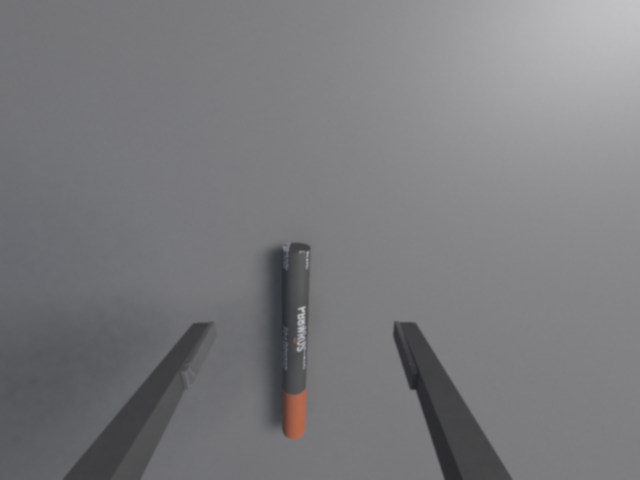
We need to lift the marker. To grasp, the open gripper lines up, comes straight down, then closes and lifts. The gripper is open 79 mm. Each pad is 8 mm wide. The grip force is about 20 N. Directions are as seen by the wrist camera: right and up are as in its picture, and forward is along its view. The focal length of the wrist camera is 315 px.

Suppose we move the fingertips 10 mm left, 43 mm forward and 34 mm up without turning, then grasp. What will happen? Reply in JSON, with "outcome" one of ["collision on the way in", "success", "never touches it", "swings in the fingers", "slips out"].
{"outcome": "success"}

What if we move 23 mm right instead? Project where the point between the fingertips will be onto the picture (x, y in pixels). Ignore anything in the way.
(355, 328)

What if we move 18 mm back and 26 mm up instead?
(301, 274)

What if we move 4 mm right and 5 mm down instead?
(312, 339)

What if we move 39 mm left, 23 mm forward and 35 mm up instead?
(231, 248)

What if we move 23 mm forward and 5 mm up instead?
(306, 306)

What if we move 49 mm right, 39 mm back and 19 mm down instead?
(451, 421)

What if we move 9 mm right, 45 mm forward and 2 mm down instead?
(323, 311)

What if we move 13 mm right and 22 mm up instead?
(333, 279)
